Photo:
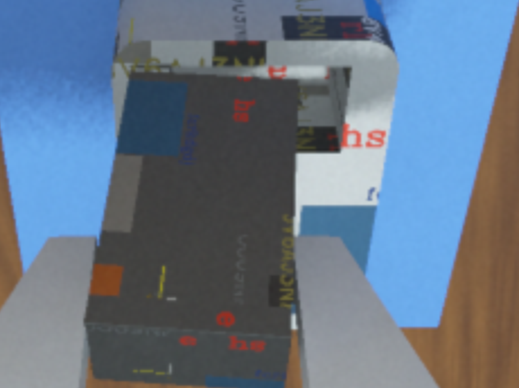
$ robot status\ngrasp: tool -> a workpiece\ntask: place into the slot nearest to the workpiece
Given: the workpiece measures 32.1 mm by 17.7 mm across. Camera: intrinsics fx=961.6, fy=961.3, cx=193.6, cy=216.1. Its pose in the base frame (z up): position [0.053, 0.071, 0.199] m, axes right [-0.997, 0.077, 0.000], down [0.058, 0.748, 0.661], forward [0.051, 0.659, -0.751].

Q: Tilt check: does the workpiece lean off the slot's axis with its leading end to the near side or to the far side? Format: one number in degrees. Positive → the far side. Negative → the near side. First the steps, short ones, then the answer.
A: Leading end at [213, 107]
50 mm back along its center line: [191, 321]
If it were straight, that would be at [218, 288]
The difference has a component of 35.7 px to the far side
At about 4.27 px/mm, that's 35.7 / 4.27 = 8.4 mm
Its tail end leans asin(8.4 / 50) = 10° that way, so its leading end points to the near side
Answer: -10
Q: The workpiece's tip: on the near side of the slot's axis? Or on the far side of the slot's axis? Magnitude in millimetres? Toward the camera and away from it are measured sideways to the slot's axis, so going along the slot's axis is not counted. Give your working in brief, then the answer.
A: Leading end at [213, 107], slot at [258, 111]
Gap along the axis ≈ 3.0 mm
Pushed straight in, it lands at [213, 98]
Its miss has a component of 15.8 px to the near side
Scale that way ≈ 4.11 px/mm
Offset = 15.8 / 4.11 = 3.8 mm
Answer: near side, 3.8 mm
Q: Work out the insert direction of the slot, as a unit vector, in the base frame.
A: [0.00, 0.00, -1.00]
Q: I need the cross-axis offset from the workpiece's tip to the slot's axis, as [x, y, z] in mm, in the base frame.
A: [-8.8, 3.9, 0.0]
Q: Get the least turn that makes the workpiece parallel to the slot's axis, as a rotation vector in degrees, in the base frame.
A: [10, -6, 0]
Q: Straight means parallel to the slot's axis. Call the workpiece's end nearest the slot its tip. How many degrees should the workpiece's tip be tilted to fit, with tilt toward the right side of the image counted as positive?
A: -6°
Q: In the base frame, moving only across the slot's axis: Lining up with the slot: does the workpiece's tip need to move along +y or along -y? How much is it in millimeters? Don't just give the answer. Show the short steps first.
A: Move right ≈ 8.8 mm, along [-1.00, 0.00, 0.00]
Move to the far side ≈ 3.8 mm, along [0.00, 1.00, 0.00]
y: 8.8 × 0.0 + 3.8 × 1.0 = 3.8 mm
Answer: +y, 3.8 mm
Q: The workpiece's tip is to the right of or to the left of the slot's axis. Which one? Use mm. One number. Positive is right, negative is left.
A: -8.8
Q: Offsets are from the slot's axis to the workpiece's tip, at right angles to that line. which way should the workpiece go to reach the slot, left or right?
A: right
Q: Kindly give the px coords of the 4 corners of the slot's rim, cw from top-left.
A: [169, 66], [351, 66], [340, 153], [171, 153]
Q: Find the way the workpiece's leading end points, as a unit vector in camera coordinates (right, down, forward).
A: [0.09, -0.78, 0.62]
